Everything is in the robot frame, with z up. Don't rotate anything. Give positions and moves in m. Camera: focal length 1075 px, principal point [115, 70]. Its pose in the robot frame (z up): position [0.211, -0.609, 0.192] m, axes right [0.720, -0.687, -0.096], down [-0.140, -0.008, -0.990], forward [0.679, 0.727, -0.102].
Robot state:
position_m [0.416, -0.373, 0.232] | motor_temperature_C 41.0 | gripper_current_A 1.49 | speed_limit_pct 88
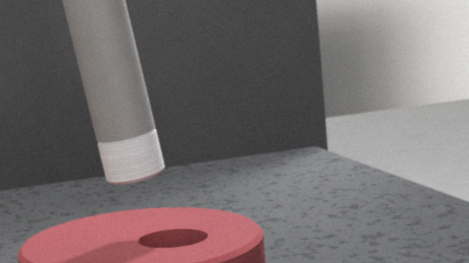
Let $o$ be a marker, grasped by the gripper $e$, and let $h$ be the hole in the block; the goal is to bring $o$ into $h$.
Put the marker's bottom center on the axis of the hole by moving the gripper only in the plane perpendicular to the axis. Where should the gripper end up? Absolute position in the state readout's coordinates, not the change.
[0.421, -0.380, 0.232]
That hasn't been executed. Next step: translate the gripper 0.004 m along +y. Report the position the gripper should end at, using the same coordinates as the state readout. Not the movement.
[0.416, -0.369, 0.232]
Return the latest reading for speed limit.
88%
